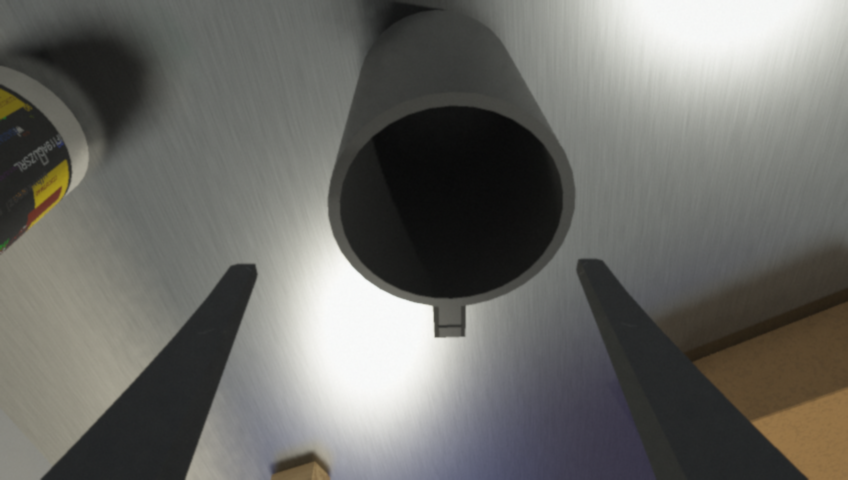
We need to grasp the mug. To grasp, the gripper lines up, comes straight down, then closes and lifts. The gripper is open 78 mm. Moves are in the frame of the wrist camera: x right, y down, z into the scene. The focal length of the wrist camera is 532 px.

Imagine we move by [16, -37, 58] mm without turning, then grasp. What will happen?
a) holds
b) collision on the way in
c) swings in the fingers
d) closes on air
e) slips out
b

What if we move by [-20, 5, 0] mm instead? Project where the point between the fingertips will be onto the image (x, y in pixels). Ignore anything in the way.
[335, 285]

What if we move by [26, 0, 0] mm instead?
[526, 267]
